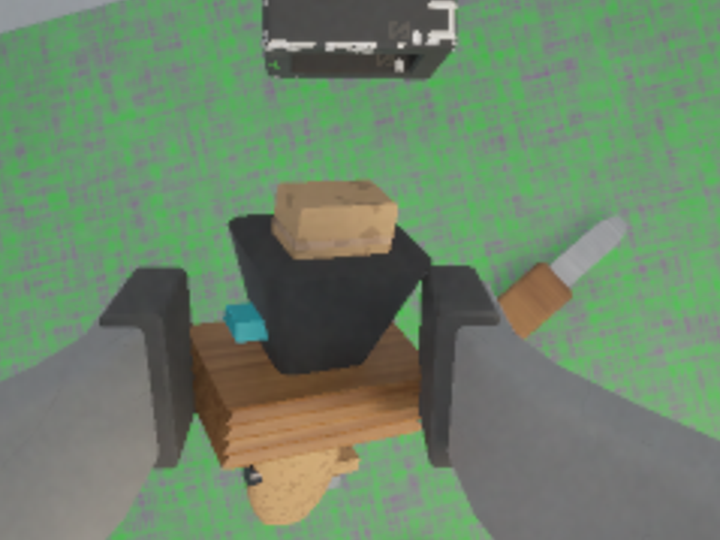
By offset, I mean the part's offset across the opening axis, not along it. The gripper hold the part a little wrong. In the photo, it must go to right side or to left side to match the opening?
Right side
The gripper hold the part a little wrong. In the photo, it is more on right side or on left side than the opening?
Left side
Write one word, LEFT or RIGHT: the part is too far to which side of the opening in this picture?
LEFT
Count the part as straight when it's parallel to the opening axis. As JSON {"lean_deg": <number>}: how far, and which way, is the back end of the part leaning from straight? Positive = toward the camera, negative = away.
{"lean_deg": -27.0}
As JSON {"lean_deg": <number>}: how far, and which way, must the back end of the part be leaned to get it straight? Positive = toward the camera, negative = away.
{"lean_deg": 27.0}
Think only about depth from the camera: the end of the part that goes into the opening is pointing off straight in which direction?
Toward the camera
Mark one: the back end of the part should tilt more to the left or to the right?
right
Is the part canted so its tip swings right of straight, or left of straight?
Right
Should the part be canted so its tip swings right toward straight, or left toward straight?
Left
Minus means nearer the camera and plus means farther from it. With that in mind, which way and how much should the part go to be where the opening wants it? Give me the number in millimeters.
+2 mm
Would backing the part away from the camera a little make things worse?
No
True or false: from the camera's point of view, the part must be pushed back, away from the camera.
True
